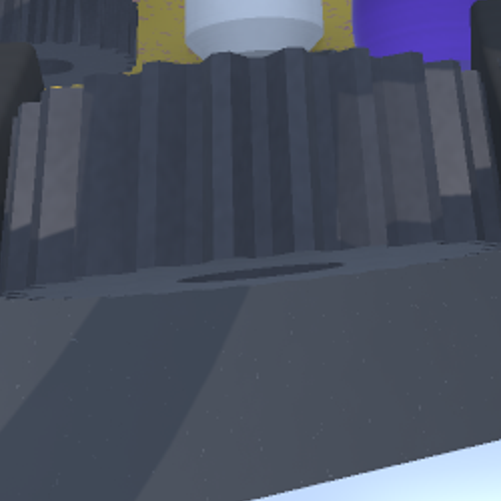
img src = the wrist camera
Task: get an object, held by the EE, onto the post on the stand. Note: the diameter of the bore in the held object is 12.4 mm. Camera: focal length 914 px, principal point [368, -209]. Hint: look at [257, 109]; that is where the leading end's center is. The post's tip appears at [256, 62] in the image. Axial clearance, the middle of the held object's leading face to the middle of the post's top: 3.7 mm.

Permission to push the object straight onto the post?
Yes. It's lined up and straight, so push it straight on.
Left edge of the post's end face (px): [210, 65]
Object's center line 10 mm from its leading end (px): [261, 250]
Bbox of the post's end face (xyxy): [210, 50, 301, 73]
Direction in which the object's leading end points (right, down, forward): [-0.10, -0.86, 0.50]
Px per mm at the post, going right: 12.4
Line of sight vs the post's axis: 76 deg
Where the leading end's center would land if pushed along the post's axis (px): [255, 62]
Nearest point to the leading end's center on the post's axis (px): [257, 110]
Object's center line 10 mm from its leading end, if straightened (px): [261, 250]
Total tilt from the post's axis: 0 deg
